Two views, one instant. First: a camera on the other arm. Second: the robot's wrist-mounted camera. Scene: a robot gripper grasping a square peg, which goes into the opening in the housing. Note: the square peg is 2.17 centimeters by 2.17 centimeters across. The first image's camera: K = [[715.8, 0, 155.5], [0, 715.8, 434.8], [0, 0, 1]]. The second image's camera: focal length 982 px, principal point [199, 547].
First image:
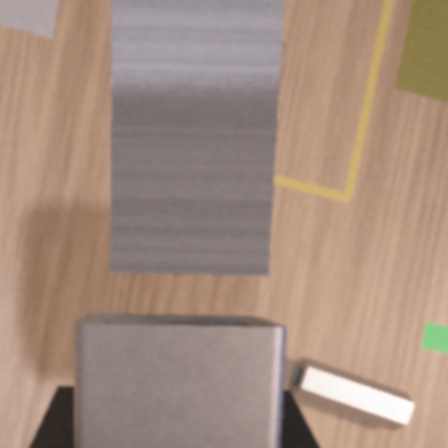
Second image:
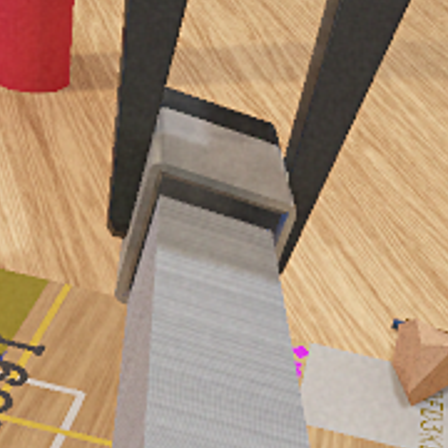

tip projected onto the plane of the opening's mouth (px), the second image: [197, 253]
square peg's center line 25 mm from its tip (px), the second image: [199, 326]
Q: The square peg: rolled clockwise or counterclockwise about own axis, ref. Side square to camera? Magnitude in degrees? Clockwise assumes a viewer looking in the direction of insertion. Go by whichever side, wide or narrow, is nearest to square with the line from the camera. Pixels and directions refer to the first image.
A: 3° counterclockwise
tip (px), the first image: [185, 274]
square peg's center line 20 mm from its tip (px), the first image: [189, 133]
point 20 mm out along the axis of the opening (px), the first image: [180, 181]
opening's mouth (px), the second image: [203, 255]
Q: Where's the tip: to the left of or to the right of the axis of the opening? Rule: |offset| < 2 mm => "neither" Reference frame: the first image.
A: neither
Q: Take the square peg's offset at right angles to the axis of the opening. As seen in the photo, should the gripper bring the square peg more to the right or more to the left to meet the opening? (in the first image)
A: It should bring it more to the left.
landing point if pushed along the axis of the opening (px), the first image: [184, 319]
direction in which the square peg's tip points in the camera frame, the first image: [-0.02, 0.98, 0.22]
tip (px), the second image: [198, 267]
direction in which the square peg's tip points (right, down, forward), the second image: [-0.01, -0.63, 0.78]
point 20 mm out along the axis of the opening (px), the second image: [204, 299]
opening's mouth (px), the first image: [176, 319]
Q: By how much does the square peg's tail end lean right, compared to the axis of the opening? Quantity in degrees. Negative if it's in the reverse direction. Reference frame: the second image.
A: 0
